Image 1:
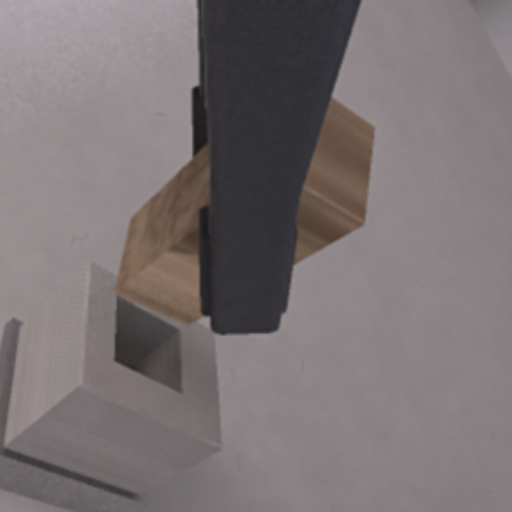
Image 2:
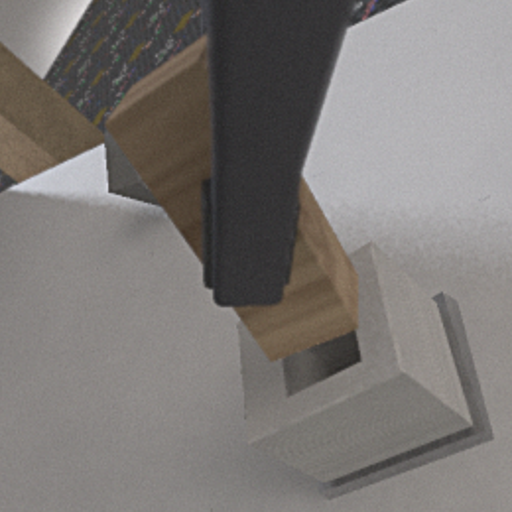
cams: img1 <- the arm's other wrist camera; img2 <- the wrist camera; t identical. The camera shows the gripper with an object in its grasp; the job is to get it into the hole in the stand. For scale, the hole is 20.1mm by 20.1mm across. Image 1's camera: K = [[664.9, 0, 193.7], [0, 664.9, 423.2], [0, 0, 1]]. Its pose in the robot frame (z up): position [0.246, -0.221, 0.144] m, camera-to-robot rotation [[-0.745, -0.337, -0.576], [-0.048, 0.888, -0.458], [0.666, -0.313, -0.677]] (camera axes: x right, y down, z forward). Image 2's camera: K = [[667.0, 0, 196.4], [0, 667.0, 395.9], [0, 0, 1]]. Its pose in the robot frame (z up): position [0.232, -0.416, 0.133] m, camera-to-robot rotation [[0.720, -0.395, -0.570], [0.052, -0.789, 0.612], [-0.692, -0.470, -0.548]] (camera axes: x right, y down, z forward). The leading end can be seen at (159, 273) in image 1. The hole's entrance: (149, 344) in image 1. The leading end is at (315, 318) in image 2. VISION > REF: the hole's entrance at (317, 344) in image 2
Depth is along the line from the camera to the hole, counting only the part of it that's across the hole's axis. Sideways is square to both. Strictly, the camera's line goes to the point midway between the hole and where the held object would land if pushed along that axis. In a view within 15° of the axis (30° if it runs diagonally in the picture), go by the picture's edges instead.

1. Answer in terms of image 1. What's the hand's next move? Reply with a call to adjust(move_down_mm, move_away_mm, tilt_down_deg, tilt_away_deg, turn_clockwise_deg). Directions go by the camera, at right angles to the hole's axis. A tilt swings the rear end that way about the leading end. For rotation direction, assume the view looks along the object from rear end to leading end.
adjust(11.1, 0.0, -3, 21, 0)
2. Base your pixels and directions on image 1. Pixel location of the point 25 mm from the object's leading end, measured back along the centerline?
(221, 226)
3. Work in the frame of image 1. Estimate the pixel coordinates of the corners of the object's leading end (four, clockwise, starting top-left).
(129, 218), (200, 253), (187, 326), (112, 294)
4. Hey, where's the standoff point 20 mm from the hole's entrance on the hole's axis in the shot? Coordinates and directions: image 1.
(206, 299)
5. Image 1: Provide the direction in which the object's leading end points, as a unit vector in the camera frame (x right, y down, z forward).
[-0.52, 0.17, 0.84]
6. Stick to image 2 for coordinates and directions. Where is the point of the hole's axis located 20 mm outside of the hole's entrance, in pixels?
(262, 304)
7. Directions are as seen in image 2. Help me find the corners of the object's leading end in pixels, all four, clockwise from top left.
(279, 309), (358, 276), (359, 329), (271, 363)
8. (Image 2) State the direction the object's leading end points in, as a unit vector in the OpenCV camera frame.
[0.55, 0.68, 0.49]
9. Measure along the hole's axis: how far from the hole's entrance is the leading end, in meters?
0.0148 m
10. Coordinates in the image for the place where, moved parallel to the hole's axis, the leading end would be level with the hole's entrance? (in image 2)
(355, 348)
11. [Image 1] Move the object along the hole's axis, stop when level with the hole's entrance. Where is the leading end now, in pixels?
(119, 308)
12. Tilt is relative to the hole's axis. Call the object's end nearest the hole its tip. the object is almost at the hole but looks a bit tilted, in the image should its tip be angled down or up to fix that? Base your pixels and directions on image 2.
its tip should be angled up.
